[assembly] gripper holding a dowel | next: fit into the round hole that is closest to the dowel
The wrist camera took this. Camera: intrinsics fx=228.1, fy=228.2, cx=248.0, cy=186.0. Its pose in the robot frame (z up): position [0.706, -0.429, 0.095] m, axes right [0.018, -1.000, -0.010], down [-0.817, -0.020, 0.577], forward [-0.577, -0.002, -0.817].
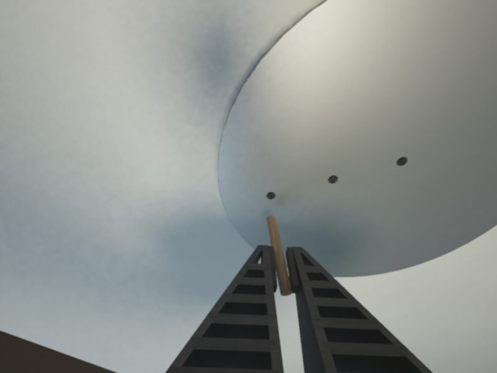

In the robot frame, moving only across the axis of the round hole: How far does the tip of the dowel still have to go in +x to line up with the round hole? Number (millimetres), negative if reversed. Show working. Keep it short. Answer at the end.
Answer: Move right ≈ 1.5 mm, along [0.16, -0.99, 0.00]
Move away from the camera ≈ -8.4 mm, along [-0.99, -0.16, 0.00]
x: 1.5 × 0.16 + -8.4 × -0.99 = 8.6 mm
So: 8.6
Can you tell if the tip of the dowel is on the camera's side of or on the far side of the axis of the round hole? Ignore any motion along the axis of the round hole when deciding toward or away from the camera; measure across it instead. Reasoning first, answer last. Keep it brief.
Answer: Tip at [270, 218], round hole at [270, 195]
Gap along the axis ≈ 8.4 mm
Pushed straight in, it lands at [269, 208]
Its miss has a component of 12.1 px away from the camera
Scale that way ≈ 1.43 px/mm
Offset = 12.1 / 1.43 = 8.5 mm
So: Far side
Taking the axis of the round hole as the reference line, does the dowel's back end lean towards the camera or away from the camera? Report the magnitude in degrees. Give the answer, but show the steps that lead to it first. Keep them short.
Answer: If it were straight, the dowel would be seen about 43° from end-on
It's seen about 51° from end-on
Its back end leans 51 - 43 = 8° away from the camera, so its tip points towards the camera
So: Away, 8°
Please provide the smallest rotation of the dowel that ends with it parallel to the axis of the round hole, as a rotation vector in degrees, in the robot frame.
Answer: [-6, 7, 0]
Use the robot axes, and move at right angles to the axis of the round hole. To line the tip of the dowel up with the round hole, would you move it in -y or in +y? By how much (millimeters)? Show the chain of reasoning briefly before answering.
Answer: Move right ≈ 1.5 mm, along [0.16, -0.99, 0.00]
Move away from the camera ≈ -8.4 mm, along [-0.99, -0.16, 0.00]
y: 1.5 × -0.99 + -8.4 × -0.16 = -0.1 mm
So: -y, 0.1 mm
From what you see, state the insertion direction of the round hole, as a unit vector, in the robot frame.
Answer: [0.00, 0.00, -1.00]
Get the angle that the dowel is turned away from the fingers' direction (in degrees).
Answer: 9°
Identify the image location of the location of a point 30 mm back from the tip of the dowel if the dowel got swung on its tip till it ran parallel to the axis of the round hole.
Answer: [275, 268]
